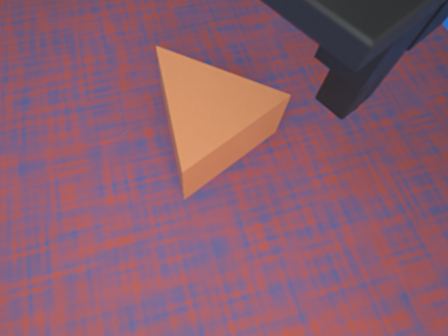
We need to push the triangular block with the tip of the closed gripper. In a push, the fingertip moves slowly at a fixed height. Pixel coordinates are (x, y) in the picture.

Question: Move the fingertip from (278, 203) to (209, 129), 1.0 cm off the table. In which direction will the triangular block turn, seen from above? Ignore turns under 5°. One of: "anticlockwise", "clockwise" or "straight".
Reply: straight
